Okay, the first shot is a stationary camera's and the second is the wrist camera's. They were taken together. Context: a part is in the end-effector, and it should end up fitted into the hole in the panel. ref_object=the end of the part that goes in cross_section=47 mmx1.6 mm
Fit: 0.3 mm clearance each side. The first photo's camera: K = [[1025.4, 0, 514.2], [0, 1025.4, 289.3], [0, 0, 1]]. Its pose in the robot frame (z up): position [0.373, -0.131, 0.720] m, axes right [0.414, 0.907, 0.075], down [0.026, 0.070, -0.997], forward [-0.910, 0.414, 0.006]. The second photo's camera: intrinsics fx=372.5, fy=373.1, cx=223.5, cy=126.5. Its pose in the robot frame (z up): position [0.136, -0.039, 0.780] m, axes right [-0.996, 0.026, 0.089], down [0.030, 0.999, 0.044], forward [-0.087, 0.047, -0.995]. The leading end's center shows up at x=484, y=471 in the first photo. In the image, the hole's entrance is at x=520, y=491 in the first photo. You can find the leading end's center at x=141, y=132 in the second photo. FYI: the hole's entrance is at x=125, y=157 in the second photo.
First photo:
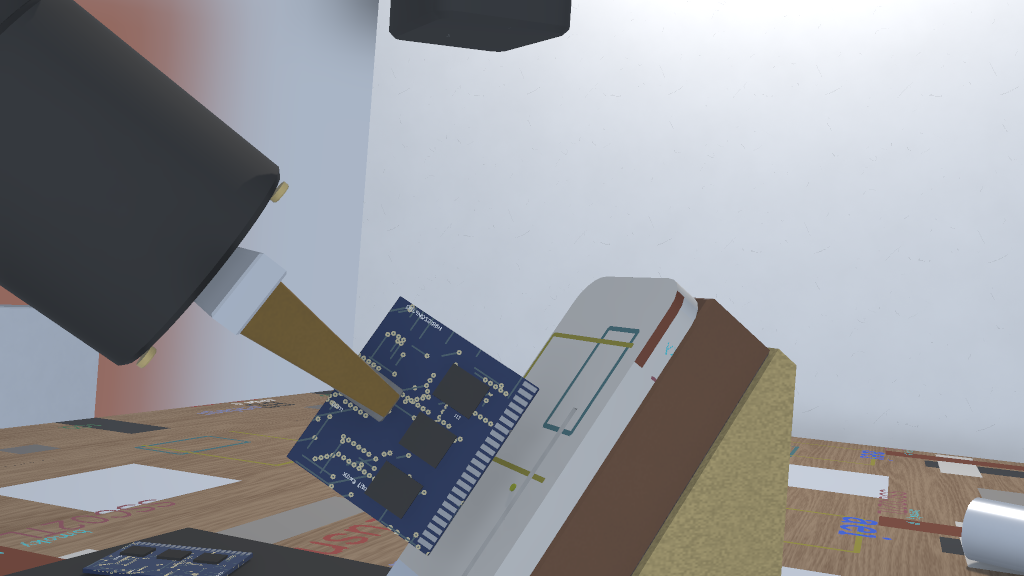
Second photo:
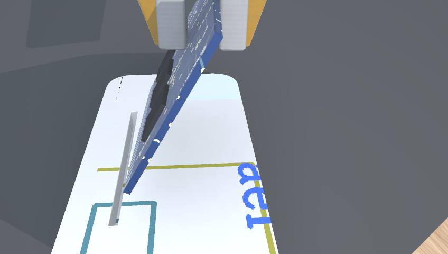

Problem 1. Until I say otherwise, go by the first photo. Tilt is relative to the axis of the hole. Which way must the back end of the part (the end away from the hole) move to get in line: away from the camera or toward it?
Toward it

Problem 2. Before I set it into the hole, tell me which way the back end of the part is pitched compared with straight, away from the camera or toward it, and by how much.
Away from the camera by 29°

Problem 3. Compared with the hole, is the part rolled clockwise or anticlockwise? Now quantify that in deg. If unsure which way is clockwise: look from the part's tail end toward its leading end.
Clockwise, 3 degrees

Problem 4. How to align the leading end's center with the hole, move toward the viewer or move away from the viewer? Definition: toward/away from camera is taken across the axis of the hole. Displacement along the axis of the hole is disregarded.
Toward

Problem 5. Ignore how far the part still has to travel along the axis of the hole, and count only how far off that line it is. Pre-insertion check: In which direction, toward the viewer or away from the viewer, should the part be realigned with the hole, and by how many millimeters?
Toward the viewer, 5.0 mm
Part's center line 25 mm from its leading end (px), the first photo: x=399, y=412
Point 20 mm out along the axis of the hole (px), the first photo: x=457, y=444
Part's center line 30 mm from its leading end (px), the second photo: x=192, y=39
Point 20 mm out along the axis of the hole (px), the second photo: x=115, y=96
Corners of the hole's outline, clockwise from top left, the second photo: x=131, y=111, x=138, y=111, x=117, y=225, x=108, y=226
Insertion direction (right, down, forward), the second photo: [-0.03, 0.81, 0.58]
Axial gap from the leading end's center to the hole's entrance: 8.1 mm
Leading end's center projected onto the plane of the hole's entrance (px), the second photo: x=144, y=155
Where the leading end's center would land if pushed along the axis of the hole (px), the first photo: x=509, y=489
